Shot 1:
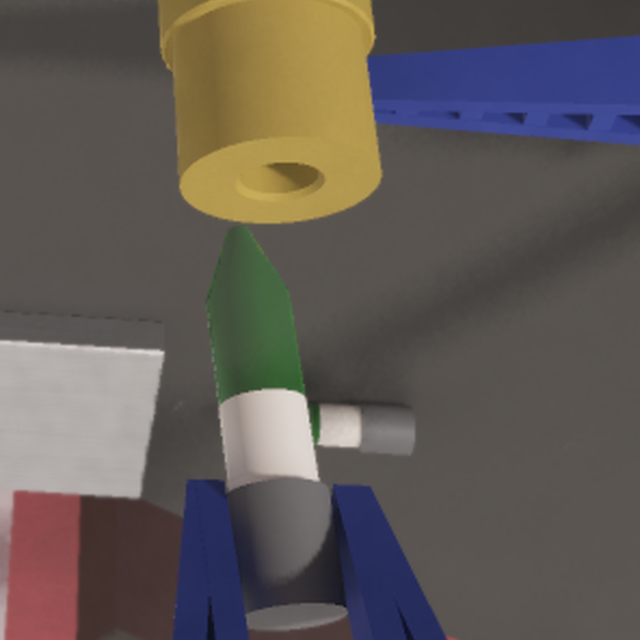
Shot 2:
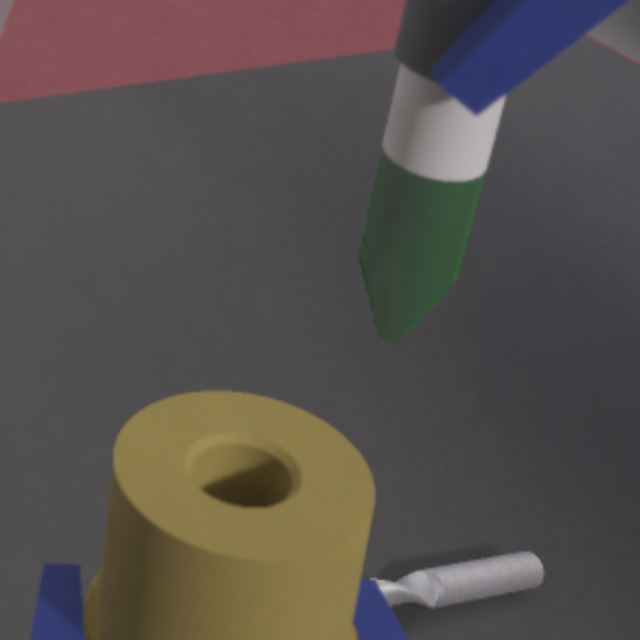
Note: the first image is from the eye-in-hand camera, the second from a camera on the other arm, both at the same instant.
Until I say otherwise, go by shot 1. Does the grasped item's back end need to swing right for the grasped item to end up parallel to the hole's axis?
No
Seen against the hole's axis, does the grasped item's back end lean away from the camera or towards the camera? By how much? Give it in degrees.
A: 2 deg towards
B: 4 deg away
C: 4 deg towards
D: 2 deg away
A
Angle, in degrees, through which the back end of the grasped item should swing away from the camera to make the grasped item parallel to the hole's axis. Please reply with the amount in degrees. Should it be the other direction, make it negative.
+2
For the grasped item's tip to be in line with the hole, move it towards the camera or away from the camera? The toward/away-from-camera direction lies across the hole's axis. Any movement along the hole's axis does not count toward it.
Away
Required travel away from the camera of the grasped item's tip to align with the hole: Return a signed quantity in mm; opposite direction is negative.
+14.0
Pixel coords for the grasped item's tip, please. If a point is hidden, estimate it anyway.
(237,229)
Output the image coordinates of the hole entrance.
(279,182)
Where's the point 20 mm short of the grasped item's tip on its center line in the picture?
(261,400)
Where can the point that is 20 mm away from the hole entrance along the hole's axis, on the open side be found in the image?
(294,336)
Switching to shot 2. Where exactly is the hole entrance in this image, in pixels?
(242,469)
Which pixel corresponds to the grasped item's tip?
(389,335)
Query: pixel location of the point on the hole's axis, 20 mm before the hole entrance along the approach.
(268,291)
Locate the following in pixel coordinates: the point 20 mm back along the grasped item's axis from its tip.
(433,158)
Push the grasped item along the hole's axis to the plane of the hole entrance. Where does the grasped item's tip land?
(371,437)
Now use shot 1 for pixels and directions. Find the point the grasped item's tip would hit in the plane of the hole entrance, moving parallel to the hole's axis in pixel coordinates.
(230,135)
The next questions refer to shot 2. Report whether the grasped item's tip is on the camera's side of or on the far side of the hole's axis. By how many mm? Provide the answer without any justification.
9.5 mm to the far side
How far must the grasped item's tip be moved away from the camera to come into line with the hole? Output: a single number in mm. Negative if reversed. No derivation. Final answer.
-9.5
